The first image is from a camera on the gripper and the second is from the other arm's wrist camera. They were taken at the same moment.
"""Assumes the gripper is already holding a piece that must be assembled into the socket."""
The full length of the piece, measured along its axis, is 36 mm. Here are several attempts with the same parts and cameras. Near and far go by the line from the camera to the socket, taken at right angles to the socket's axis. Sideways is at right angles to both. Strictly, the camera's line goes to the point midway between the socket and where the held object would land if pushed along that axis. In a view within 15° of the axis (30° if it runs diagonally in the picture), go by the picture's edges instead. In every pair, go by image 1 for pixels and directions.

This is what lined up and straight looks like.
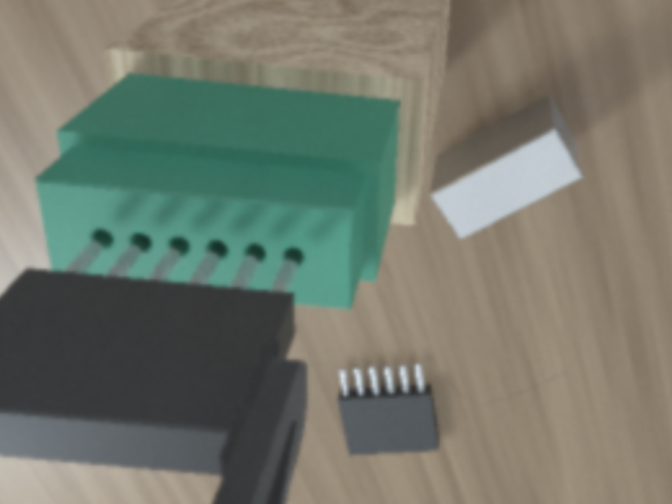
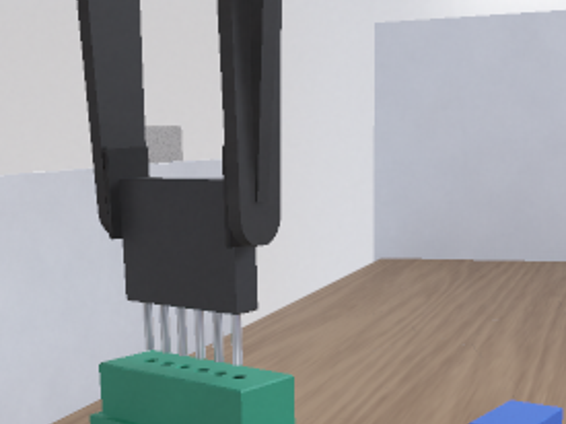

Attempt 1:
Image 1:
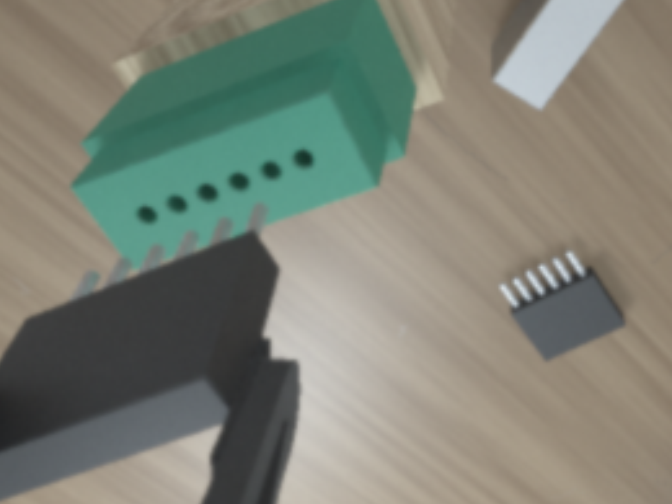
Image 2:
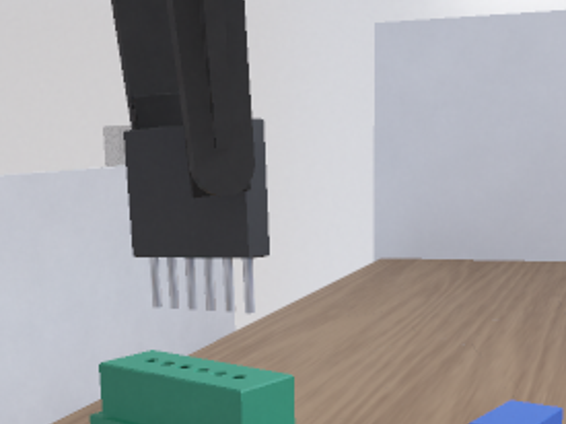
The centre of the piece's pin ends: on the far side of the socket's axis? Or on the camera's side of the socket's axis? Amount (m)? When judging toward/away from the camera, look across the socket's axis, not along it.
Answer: far side, 0.0028 m
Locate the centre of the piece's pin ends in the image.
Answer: (174, 243)

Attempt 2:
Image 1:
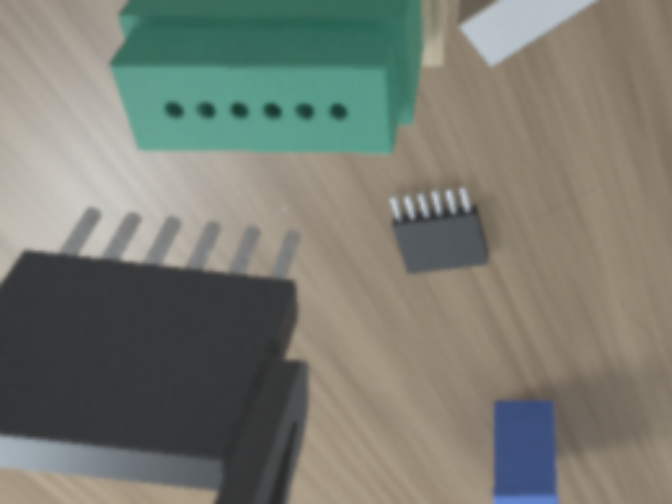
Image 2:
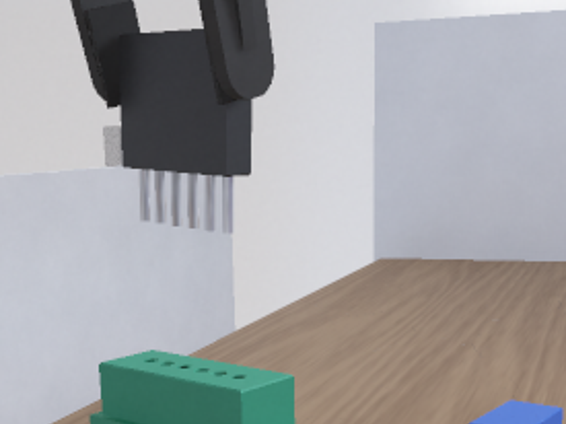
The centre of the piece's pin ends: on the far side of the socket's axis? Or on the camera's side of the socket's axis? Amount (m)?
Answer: camera's side, 0.0007 m
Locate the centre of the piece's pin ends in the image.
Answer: (193, 224)

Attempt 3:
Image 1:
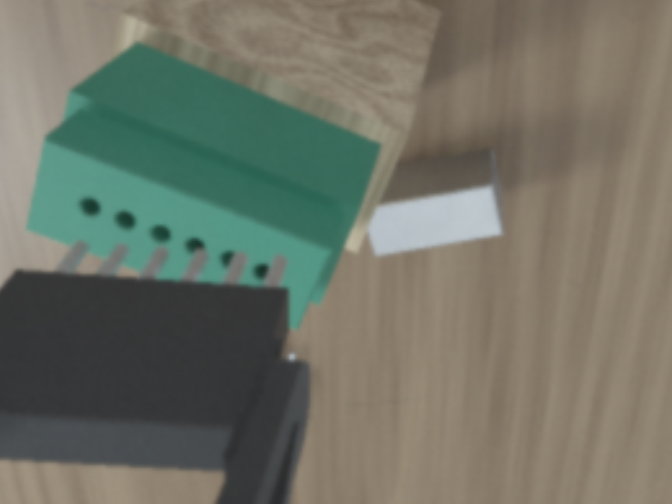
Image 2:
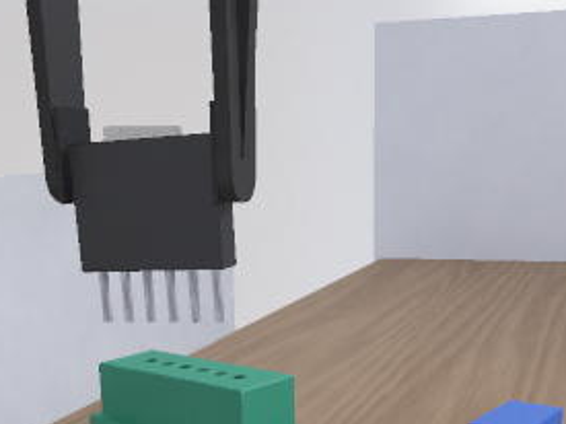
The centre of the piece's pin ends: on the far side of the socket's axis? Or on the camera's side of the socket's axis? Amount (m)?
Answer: camera's side, 0.0056 m
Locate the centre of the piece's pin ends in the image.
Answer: (181, 254)

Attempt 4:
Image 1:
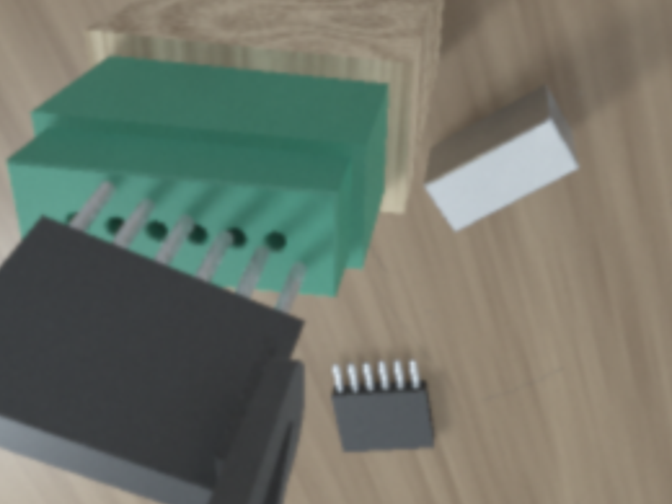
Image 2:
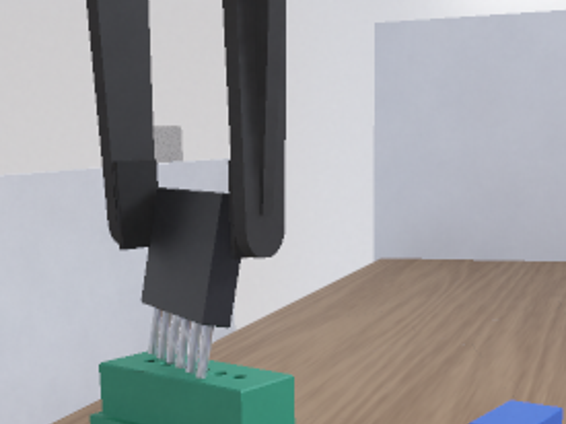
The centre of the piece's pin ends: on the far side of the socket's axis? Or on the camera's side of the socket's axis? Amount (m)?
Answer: camera's side, 0.0031 m
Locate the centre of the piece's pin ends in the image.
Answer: (206, 229)

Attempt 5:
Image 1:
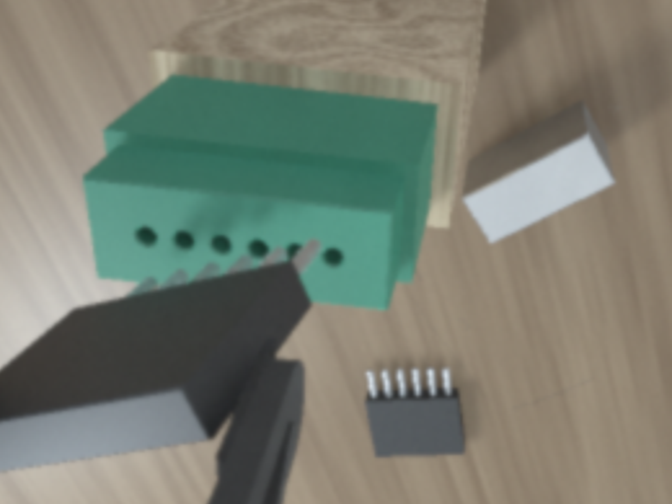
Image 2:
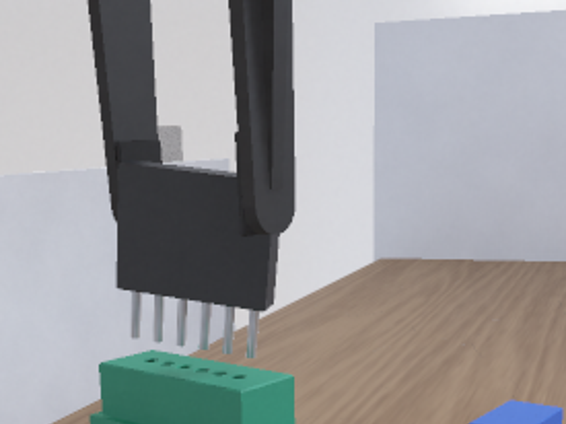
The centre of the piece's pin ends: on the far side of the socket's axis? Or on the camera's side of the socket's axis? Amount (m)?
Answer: far side, 0.0002 m
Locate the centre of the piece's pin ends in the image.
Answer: (230, 264)
